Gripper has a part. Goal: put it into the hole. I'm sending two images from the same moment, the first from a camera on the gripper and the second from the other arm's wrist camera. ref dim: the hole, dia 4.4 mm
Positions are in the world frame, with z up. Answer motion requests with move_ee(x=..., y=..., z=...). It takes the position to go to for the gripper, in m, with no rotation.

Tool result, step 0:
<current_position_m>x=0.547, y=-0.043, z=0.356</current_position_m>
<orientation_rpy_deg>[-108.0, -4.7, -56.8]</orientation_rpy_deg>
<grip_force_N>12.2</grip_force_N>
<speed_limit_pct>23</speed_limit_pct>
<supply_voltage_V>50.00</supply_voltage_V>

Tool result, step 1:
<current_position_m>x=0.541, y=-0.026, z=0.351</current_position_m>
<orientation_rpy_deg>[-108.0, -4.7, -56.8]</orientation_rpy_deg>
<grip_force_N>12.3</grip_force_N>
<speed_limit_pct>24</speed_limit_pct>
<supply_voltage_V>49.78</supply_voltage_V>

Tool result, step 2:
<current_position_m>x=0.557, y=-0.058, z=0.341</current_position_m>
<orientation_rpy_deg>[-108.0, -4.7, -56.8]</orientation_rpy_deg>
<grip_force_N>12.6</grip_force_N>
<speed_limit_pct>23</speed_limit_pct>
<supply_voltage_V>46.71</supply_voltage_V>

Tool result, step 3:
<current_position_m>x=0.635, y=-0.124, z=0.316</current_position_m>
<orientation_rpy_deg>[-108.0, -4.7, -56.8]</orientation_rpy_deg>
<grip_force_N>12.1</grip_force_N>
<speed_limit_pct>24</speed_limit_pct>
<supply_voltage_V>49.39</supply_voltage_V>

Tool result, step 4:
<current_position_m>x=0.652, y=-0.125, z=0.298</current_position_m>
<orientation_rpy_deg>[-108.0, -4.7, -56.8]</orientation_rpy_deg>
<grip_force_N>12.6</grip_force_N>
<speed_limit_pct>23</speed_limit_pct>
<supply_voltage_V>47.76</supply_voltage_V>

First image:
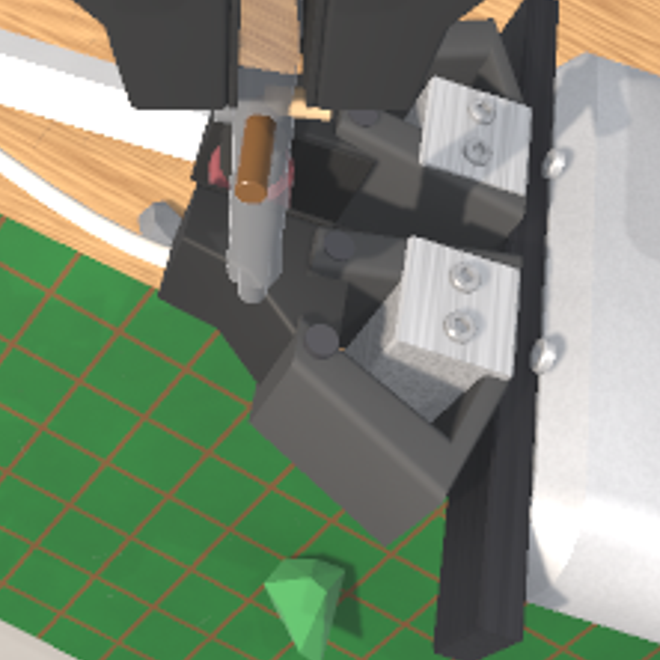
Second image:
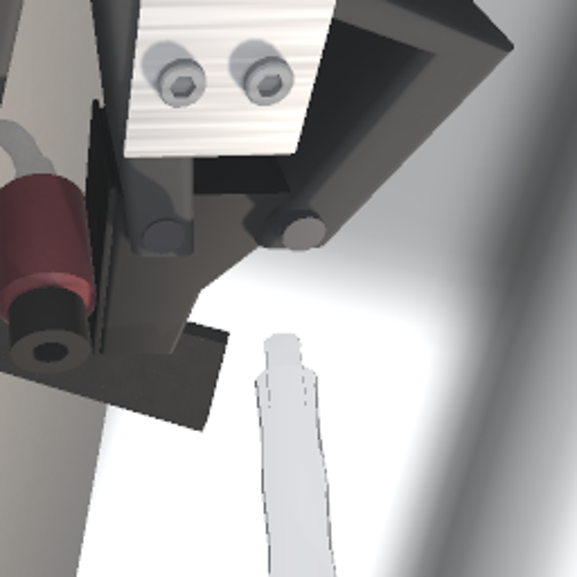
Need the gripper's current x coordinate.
0.652

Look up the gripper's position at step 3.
x=0.635, y=-0.124, z=0.316

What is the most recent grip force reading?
12.6 N
